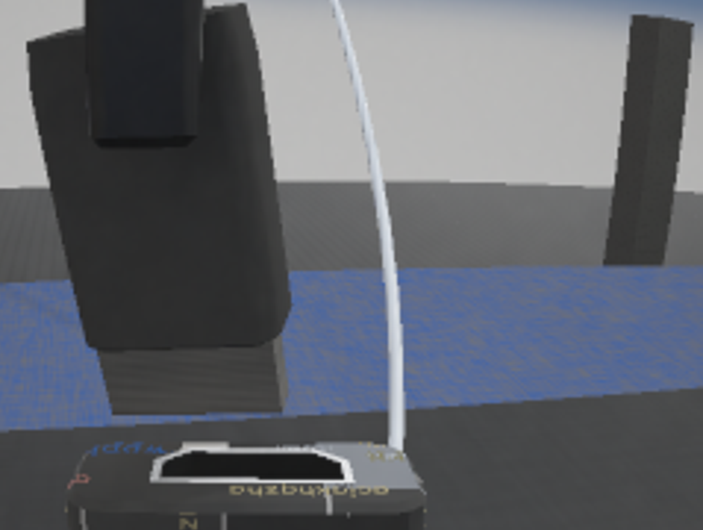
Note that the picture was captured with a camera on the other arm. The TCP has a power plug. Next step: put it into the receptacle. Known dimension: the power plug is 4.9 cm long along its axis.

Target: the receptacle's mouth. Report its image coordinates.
(252, 465)

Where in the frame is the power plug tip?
(203, 398)

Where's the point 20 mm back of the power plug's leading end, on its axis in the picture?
(176, 257)

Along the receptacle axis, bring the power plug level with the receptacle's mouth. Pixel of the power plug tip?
(203, 456)

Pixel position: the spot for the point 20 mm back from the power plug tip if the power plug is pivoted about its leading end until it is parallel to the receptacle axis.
(202, 248)

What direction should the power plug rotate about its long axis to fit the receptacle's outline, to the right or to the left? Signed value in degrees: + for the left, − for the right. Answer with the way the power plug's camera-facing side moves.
-12.7

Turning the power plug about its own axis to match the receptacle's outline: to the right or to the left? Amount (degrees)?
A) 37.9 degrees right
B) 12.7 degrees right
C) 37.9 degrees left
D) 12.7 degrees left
B

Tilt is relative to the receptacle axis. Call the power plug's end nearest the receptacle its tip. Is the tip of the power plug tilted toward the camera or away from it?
away

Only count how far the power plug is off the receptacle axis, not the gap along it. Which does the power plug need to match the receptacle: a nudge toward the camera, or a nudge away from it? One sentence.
It needs a nudge toward the camera.

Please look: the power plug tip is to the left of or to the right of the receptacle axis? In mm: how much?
Left, 6.5 mm

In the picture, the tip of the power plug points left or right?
right
